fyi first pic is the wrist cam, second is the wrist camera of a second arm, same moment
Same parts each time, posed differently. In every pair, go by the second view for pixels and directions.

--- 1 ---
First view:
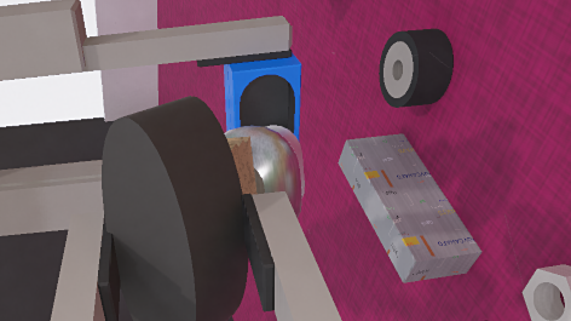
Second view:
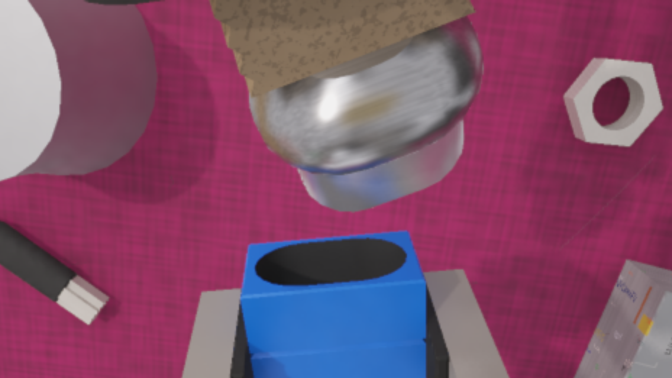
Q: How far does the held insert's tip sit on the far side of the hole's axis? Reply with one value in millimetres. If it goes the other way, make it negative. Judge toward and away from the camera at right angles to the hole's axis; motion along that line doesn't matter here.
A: 0.5
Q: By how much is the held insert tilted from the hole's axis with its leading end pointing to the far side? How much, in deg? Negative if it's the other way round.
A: 34
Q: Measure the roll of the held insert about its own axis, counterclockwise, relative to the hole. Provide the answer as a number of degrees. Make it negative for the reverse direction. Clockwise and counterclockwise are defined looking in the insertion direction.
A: 8
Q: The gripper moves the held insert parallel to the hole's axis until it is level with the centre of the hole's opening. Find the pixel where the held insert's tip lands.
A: (386, 255)
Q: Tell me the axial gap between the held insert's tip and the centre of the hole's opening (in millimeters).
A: 16.8

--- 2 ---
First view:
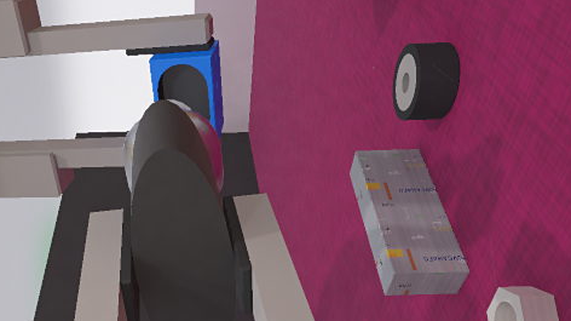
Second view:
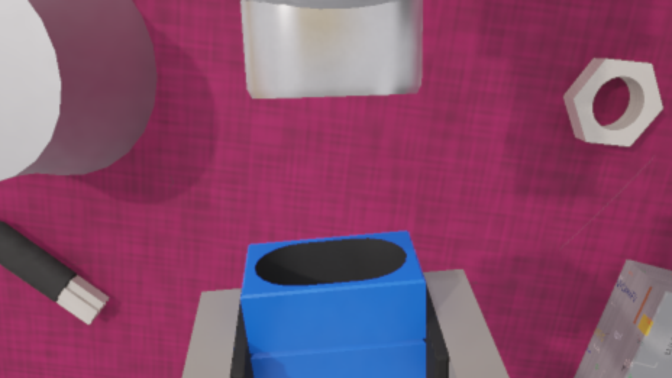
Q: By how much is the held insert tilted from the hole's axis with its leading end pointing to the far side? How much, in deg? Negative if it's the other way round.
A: -12
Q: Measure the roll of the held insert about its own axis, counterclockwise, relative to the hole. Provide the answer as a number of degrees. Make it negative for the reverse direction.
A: 2
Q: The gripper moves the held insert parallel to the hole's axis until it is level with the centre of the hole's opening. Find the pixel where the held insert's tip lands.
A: (346, 259)
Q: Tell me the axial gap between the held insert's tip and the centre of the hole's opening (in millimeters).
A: 27.1
